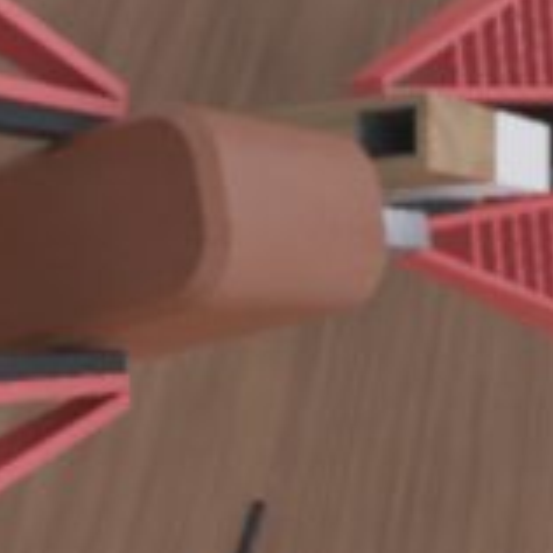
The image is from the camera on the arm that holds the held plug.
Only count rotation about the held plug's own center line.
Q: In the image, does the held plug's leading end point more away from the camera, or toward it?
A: Away
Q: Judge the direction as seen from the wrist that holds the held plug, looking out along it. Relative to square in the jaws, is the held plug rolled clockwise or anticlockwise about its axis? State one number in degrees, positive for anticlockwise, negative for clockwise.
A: 10
